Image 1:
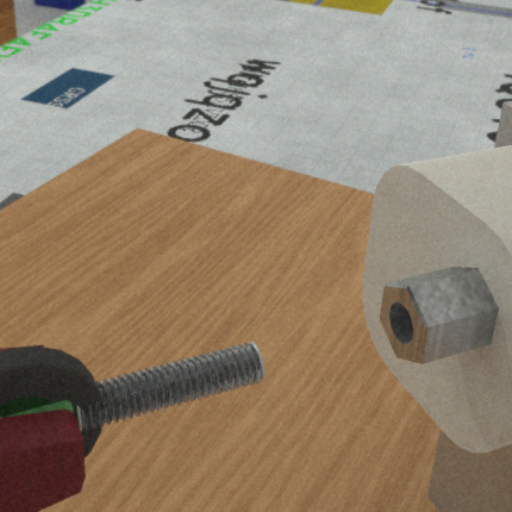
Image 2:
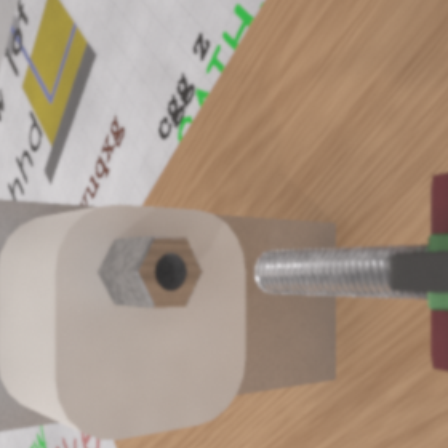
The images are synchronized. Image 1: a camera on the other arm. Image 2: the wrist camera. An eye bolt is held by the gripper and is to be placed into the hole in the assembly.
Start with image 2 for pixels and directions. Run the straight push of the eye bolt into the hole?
Yes. It's lined up and straight, so push it straight in.
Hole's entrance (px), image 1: x=401, y=323
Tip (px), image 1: x=256, y=361
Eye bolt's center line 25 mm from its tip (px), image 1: x=79, y=409
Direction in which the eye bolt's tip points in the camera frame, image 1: [0.90, -0.15, 0.41]
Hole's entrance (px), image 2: x=171, y=271
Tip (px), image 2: x=270, y=271
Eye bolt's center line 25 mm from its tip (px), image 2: x=435, y=271
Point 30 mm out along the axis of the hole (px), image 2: x=301, y=271
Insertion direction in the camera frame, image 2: [-0.60, 0.00, 0.80]
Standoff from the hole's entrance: 24.1 mm
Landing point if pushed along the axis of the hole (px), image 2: x=171, y=271
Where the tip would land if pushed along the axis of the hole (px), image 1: x=401, y=323
